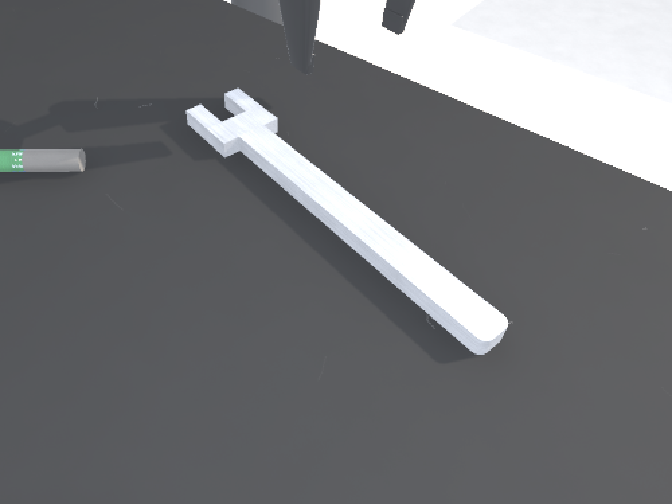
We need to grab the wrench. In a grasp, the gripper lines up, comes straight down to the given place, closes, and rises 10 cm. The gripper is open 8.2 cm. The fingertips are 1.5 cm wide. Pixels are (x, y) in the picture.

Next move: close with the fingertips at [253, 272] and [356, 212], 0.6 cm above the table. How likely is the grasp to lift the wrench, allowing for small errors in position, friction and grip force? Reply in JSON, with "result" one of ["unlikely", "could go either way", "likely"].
{"result": "unlikely"}
